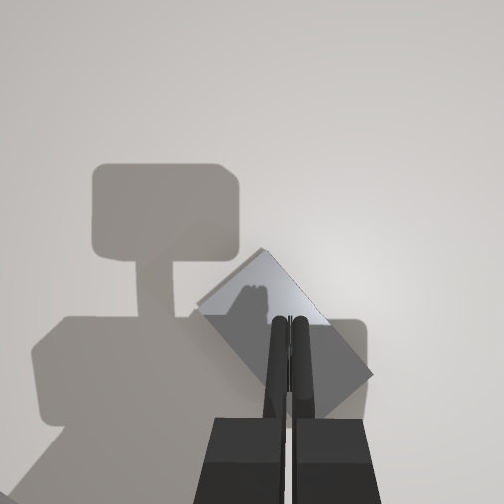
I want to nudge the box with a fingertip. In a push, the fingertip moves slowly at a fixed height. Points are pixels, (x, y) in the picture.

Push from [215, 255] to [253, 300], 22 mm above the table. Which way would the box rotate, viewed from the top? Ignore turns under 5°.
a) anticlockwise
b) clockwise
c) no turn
c
